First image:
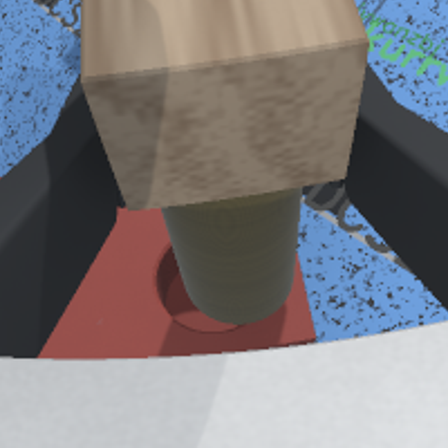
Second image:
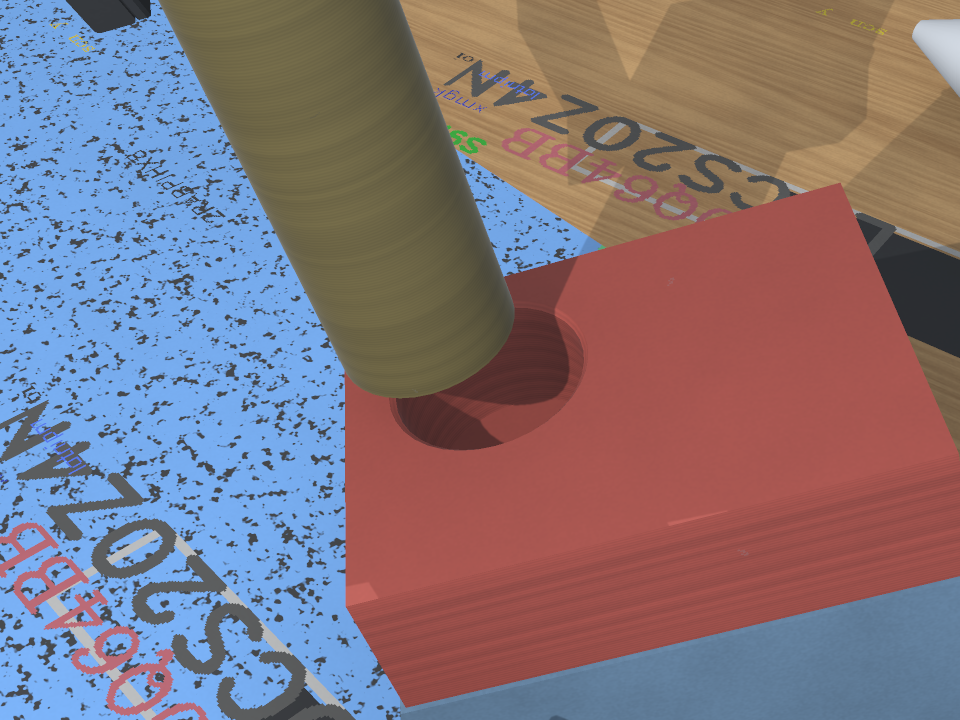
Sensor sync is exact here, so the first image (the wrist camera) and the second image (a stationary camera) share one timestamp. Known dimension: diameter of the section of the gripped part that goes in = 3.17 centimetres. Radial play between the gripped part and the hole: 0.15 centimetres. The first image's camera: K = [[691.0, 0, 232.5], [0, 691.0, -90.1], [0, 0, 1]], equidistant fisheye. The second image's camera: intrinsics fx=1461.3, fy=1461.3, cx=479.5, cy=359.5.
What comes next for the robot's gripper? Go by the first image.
Shift the gripped part 0.8 cm to the left and 0.3 cm further from the camera. Then slide it straight in.
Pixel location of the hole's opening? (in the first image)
[212, 278]
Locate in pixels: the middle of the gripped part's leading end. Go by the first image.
[238, 273]
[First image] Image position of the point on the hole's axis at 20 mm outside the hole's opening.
[207, 254]
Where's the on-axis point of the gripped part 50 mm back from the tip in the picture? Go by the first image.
[231, 200]
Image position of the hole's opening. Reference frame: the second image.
[487, 371]
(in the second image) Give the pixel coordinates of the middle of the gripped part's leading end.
[427, 331]
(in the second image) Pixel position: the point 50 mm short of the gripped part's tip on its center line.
[324, 98]
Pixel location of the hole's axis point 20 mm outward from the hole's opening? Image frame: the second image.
[453, 289]
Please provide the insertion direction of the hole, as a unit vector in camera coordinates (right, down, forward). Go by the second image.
[0.29, 0.70, 0.66]
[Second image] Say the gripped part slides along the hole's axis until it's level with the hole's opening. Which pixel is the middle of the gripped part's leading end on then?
[444, 370]
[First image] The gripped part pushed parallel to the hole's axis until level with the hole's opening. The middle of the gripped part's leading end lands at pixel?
[239, 284]
